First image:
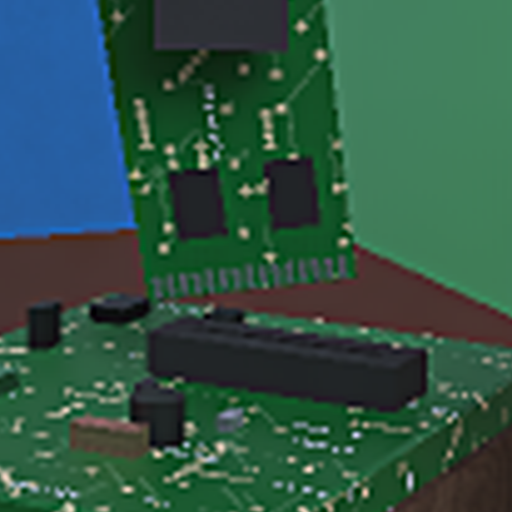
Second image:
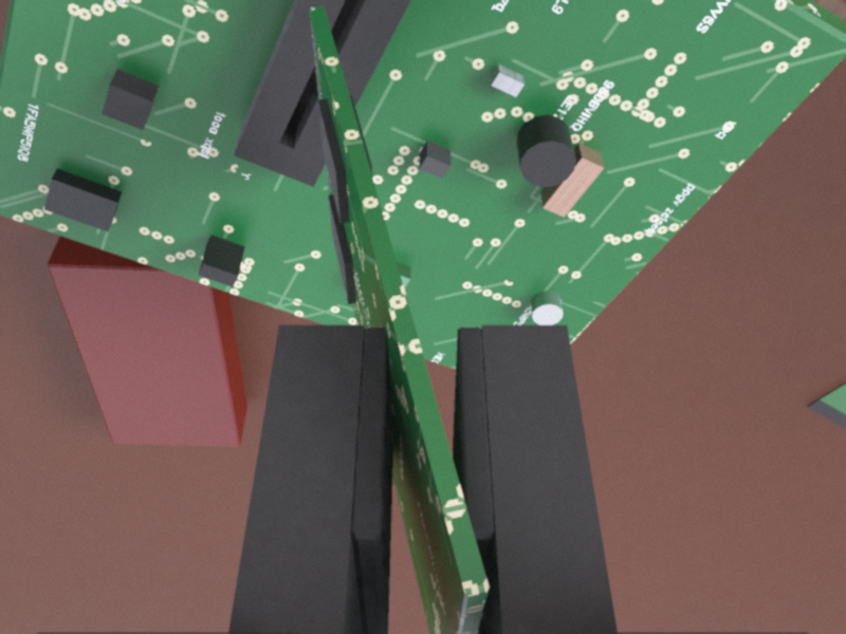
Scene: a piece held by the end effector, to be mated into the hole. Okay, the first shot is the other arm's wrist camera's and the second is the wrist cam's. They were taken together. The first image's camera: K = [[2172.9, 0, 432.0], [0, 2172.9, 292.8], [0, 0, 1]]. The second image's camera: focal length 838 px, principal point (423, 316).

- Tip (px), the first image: (252, 287)
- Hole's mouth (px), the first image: (286, 340)
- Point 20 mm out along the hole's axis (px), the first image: (287, 212)
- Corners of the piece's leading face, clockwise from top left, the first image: (149, 297), (356, 273), (356, 278), (148, 301)
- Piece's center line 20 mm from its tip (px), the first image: (235, 167)
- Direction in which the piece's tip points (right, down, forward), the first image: [0.09, 0.88, 0.46]
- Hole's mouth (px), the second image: (332, 49)
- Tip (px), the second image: (327, 121)
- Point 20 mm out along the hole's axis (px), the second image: (318, 141)
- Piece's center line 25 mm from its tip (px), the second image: (366, 275)
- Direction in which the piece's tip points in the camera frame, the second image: [-0.23, -0.79, 0.57]
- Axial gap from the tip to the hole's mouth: 8.2 mm
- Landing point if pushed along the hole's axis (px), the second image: (332, 86)
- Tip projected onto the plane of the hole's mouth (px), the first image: (252, 339)
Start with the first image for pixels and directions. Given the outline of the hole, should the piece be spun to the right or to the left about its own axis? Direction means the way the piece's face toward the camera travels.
Left
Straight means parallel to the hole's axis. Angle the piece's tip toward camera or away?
toward
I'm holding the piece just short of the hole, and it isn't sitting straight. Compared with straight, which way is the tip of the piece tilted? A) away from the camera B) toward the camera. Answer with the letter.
A
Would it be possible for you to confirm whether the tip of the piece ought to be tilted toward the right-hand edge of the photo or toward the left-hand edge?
It ought to be tilted toward the left-hand edge.
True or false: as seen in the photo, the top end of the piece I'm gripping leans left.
True
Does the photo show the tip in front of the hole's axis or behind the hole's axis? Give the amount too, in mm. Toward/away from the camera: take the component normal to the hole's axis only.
0.4 mm behind
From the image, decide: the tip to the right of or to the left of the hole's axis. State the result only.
Left
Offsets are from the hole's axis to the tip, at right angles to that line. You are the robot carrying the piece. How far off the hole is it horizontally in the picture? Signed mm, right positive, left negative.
-5.1 mm
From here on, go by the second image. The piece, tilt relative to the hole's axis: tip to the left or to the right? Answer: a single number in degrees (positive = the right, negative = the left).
-15
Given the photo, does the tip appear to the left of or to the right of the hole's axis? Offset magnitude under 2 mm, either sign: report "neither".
neither
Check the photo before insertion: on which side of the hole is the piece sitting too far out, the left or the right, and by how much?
The right, 0.7 mm
